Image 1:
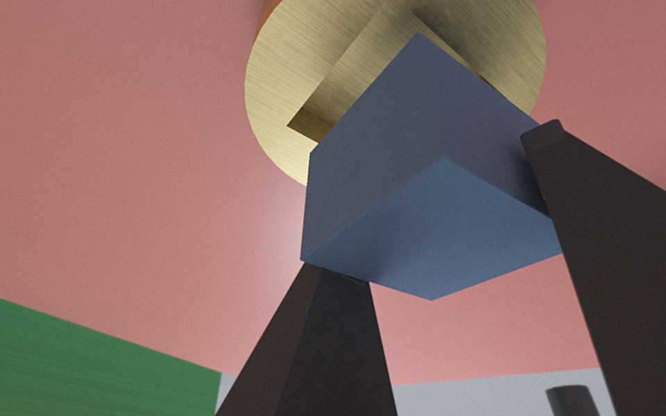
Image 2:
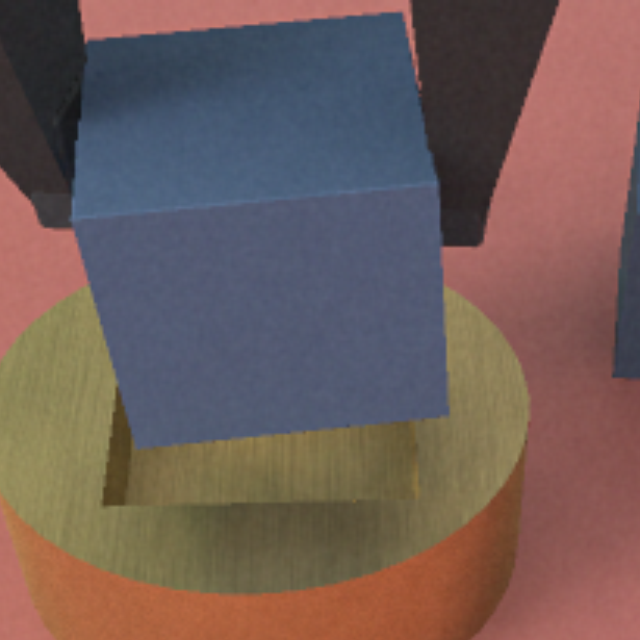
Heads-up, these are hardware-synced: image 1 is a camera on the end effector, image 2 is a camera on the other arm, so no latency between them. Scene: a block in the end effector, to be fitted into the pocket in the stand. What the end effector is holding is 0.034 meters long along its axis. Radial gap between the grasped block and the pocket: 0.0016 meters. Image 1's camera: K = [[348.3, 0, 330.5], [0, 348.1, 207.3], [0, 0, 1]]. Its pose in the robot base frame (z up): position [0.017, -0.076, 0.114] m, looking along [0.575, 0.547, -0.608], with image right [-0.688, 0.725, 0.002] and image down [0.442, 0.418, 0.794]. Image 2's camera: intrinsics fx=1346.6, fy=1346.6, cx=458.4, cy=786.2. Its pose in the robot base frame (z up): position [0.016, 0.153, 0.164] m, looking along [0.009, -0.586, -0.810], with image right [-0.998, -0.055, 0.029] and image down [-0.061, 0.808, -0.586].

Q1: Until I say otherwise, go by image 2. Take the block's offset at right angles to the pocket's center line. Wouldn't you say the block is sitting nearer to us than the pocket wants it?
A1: Yes
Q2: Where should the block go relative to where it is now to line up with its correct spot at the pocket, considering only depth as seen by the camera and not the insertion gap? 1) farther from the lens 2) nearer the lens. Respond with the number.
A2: 1
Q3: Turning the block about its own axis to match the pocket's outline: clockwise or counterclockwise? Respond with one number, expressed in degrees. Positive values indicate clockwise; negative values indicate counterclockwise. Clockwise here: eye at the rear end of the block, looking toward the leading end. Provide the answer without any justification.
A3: 3
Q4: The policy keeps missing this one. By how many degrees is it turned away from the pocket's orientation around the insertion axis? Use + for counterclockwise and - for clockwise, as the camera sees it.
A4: 3°
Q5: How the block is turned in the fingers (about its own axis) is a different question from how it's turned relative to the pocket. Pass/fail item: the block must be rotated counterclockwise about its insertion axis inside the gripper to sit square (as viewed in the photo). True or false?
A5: False
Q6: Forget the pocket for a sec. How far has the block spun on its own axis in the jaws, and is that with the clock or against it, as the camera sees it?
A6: 14 degrees against the clock
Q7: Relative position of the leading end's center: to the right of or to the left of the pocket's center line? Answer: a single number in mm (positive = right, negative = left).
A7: 4.2
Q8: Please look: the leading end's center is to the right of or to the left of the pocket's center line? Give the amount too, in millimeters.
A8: Right, 4.2 mm
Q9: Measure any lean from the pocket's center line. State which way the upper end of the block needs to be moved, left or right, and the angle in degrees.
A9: Right, 3 degrees
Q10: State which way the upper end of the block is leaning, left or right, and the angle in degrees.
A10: Left, 3 degrees
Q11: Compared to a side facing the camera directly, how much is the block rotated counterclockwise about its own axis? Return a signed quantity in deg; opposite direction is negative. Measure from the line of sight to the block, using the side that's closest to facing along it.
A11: -3
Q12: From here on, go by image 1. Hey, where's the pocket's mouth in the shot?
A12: (392, 112)
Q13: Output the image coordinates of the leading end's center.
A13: (418, 139)
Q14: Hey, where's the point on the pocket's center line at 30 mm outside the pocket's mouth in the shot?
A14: (405, 189)
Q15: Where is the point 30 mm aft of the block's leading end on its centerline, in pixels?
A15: (432, 234)
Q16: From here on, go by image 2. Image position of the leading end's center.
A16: (286, 338)
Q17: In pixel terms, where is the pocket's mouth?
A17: (264, 400)
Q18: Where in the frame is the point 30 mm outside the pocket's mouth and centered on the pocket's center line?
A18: (245, 223)
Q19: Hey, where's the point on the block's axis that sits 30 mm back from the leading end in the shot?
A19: (255, 140)
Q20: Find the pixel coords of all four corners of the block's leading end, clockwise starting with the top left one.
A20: (141, 267), (417, 240), (449, 417), (136, 450)
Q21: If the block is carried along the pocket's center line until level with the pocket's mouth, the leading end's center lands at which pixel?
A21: (293, 413)
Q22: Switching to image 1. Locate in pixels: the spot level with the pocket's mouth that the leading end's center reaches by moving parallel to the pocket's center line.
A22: (411, 108)
